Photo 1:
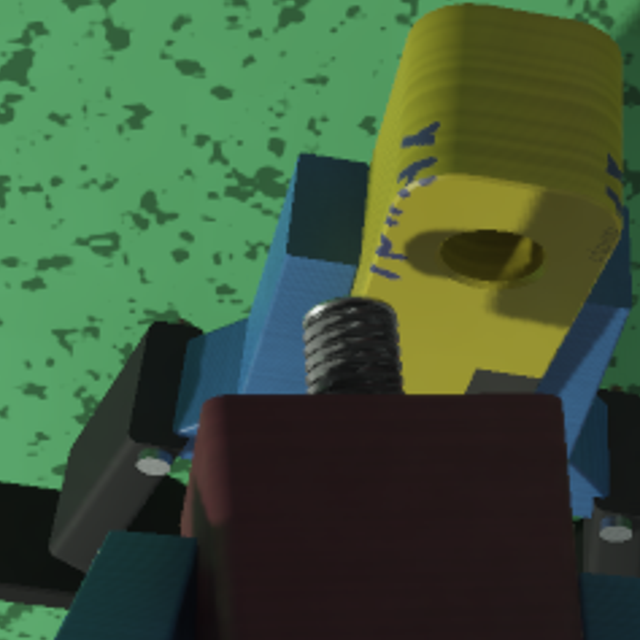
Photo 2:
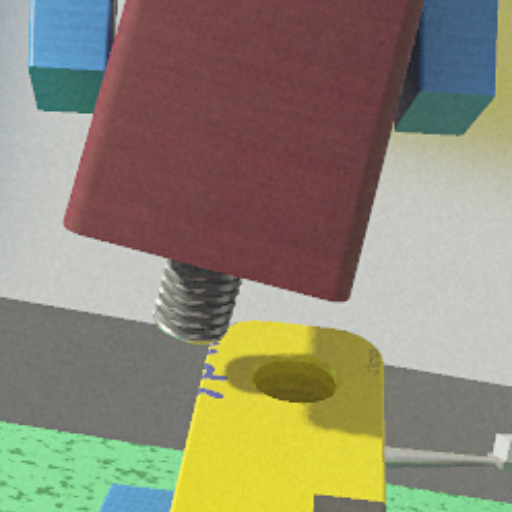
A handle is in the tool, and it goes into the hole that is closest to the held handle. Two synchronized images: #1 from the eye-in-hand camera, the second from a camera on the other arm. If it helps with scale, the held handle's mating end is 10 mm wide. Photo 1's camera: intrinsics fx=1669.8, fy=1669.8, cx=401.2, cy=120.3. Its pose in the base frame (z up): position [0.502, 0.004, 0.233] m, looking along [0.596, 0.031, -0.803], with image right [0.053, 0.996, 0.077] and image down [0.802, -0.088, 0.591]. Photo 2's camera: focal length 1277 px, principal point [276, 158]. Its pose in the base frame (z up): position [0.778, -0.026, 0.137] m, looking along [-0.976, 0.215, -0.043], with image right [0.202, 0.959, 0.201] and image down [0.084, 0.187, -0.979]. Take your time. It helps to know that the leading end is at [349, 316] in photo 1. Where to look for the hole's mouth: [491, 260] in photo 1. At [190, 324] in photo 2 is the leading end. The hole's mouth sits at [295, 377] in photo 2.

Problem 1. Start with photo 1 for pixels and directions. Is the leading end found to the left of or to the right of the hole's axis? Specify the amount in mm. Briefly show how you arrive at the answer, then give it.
Leading end at [349, 316], hole at [491, 260]
Gap along the axis ≈ 7.6 mm
Pushed straight in, it lands at [356, 253]
Its miss has a component of 135.2 px to the left
Scale that way ≈ 9.52 px/mm
Offset = 135.2 / 9.52 = 14.2 mm
Answer: 14.2 mm left

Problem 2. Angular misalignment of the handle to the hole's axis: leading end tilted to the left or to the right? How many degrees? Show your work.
Leading end at [349, 316]
30 mm back along its center line: [372, 604]
If it were straight, that would be at [318, 602]
The difference has a component of 53.3 px to the right
At about 10.82 px/mm, that's 53.3 / 10.82 = 4.9 mm
Its back end leans asin(4.9 / 30) = 9° that way, so its leading end points to the left
Answer: 9° left
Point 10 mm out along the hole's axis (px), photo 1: [487, 345]
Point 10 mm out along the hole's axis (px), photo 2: [302, 309]
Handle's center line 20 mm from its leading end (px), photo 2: [227, 183]
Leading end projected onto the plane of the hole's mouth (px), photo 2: [186, 376]
